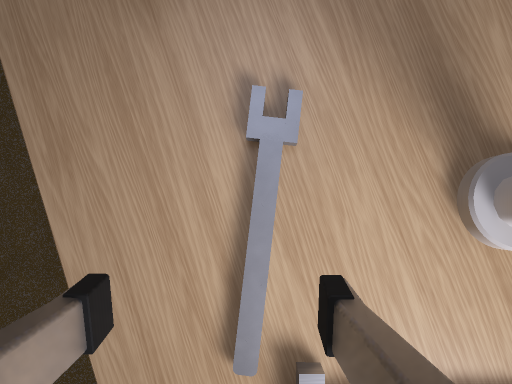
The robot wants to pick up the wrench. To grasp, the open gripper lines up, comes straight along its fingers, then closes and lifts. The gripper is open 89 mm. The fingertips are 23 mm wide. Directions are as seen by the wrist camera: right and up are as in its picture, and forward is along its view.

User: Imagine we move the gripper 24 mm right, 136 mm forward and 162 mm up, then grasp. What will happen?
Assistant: The fingers miss it, and close on air.

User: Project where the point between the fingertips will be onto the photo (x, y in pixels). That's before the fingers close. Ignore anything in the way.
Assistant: [263, 56]

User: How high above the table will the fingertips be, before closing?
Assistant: 48 mm

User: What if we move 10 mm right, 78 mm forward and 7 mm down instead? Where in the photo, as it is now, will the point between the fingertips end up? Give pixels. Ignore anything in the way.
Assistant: [243, 273]

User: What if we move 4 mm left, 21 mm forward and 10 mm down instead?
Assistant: [211, 308]

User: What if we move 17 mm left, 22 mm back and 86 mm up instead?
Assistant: [158, 83]

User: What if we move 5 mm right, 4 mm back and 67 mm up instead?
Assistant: [226, 144]
